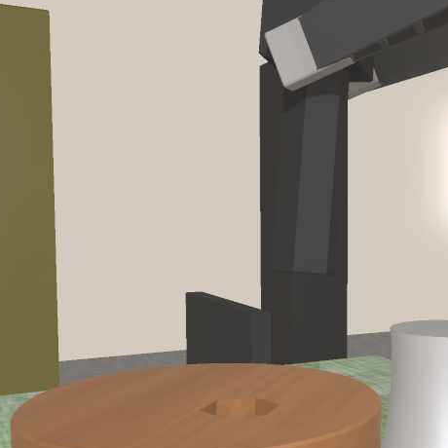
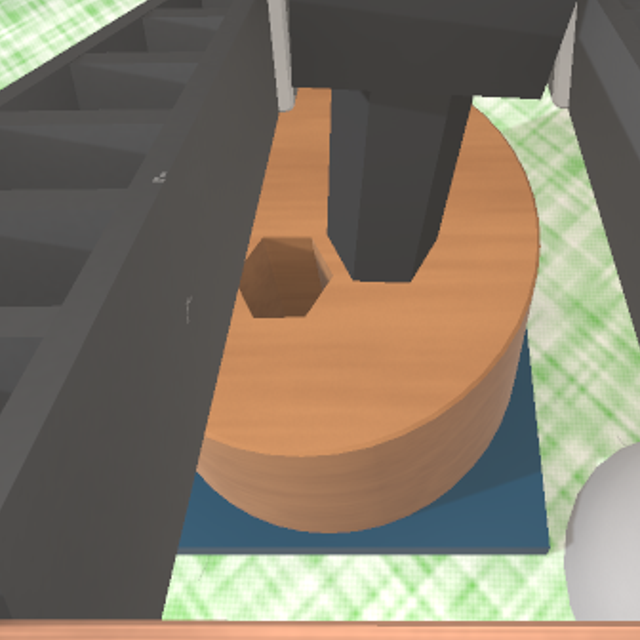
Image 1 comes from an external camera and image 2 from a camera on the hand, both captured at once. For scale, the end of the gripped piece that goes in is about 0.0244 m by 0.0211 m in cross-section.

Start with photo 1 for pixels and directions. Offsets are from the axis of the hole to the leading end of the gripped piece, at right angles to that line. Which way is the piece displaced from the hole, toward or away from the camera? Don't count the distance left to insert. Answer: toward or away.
away
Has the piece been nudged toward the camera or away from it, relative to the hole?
Away from it
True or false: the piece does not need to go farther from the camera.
True
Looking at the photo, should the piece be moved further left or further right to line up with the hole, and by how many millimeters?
Further left, 22.5 mm
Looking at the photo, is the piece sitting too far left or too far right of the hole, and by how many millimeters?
Too far right, 22.5 mm
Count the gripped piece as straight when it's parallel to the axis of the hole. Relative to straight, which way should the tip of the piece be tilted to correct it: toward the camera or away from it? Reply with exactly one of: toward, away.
away
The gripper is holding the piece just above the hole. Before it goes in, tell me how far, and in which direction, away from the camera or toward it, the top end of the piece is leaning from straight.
5 degrees, away from the camera
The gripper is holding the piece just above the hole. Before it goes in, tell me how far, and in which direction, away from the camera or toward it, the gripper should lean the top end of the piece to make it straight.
5 degrees, toward the camera
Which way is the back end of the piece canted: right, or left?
It's canted right.
